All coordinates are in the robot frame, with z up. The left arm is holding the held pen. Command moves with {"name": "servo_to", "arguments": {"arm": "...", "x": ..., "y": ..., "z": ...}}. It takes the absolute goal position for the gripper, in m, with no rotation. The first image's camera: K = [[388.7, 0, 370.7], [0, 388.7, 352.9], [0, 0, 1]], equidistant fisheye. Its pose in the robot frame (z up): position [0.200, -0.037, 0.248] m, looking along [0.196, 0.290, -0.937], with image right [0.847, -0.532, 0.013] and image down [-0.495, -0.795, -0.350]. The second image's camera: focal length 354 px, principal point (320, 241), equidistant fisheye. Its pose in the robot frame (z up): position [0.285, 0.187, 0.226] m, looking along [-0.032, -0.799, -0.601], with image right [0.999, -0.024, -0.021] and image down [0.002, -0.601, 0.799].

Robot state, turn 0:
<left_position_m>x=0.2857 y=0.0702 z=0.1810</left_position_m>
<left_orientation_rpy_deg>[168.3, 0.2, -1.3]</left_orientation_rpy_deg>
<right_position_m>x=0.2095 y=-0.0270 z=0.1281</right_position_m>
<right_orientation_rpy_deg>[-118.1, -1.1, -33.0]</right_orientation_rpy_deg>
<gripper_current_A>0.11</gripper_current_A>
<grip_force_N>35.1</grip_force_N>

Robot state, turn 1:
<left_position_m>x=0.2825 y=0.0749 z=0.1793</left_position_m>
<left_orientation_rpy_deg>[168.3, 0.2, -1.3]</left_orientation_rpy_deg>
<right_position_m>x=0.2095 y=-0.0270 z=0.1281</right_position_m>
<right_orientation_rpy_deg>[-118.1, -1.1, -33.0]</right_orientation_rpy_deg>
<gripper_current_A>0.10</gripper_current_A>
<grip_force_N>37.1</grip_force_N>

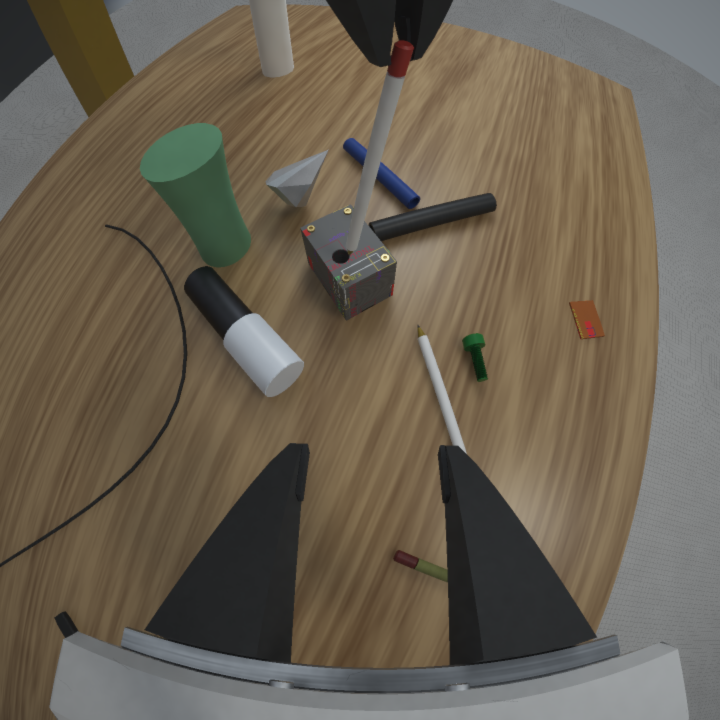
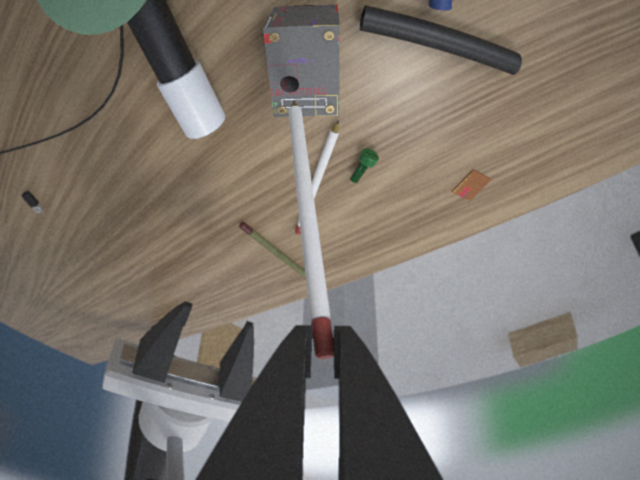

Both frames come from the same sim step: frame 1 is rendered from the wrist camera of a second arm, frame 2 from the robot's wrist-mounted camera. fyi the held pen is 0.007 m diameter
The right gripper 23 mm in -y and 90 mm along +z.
{"name": "servo_to", "arguments": {"arm": "right", "x": 0.2095, "y": -0.0500, "z": 0.2181}}
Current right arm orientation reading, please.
[-118.1, -1.1, -33.0]
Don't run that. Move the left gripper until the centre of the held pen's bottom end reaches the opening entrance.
{"name": "servo_to", "arguments": {"arm": "left", "x": 0.2799, "y": 0.0816, "z": 0.1726}}
